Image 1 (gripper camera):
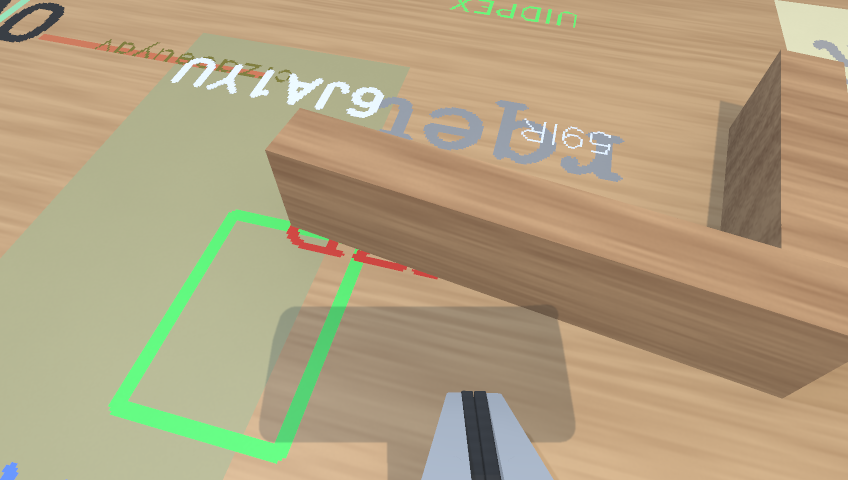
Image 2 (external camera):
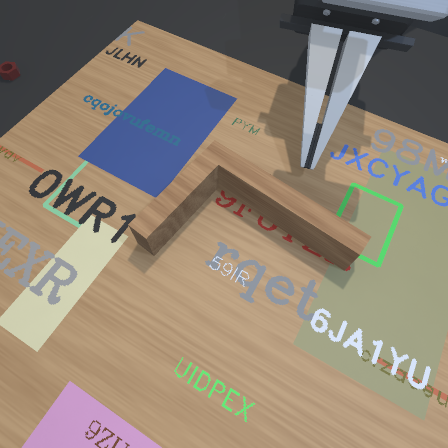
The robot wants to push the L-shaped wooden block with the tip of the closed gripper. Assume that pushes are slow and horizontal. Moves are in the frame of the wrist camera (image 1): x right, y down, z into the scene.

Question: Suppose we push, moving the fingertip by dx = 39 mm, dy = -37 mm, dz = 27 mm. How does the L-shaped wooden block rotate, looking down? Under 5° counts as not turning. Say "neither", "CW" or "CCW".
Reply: neither

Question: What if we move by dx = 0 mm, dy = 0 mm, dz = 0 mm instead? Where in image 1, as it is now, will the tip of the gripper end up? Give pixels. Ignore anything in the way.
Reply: (472, 405)

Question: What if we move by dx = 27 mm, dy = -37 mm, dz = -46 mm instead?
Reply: (748, 210)

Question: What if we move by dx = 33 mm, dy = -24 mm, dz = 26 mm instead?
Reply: (592, 278)
